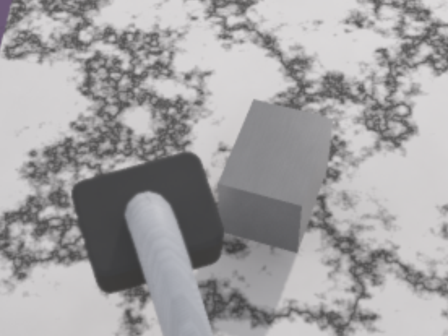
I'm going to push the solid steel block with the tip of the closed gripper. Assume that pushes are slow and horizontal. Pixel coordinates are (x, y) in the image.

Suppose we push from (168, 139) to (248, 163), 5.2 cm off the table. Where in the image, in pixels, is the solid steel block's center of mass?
(275, 175)

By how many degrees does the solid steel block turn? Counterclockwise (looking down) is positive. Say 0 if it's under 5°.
30
